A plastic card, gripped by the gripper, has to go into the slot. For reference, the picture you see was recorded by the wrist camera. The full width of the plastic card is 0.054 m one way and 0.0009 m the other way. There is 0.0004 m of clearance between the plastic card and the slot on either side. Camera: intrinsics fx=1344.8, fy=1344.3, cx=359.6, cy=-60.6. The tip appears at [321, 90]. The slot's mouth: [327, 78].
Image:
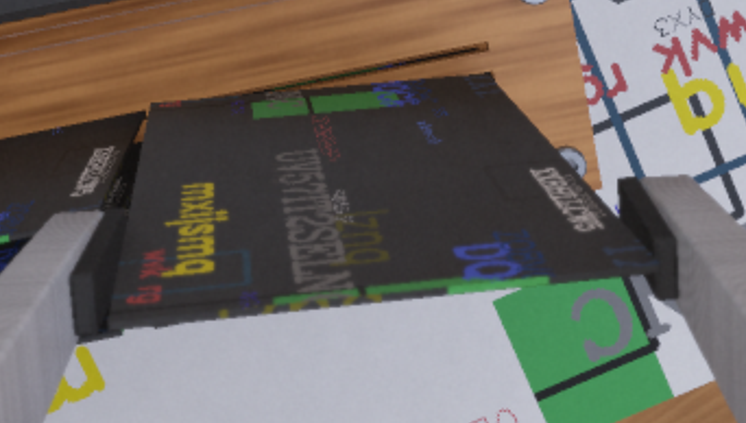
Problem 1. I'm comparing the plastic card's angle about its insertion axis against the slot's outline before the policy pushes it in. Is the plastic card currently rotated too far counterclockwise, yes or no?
No.
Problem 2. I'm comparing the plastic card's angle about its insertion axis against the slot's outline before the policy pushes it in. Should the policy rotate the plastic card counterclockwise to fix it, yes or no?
Yes.
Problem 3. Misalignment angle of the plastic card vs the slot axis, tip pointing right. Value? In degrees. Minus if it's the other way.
-4
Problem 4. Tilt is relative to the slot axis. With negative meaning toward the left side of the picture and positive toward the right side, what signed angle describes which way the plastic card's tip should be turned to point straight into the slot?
+4°
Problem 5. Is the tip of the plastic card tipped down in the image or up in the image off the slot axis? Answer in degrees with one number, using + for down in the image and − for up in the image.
+1
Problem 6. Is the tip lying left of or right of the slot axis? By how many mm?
left, 1 mm
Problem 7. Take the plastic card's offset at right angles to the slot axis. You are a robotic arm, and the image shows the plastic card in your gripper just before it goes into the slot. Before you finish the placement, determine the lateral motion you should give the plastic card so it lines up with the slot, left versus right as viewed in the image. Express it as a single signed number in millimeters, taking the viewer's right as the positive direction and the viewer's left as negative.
+1 mm
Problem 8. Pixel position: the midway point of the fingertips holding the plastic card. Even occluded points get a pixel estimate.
[372, 218]
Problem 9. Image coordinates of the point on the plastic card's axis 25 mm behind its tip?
[334, 131]
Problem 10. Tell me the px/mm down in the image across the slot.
5.8
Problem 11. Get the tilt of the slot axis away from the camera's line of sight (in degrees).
14 degrees
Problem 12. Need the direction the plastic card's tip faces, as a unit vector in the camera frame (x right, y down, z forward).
[-0.11, -0.12, 0.99]
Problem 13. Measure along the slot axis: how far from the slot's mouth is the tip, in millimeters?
Can't tell exactly from nearly end-on: about 0 to 19 mm. A side view would settle it.
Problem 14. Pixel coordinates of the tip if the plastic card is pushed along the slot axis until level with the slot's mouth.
[320, 75]
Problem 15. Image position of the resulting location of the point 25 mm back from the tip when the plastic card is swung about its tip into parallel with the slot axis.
[322, 133]
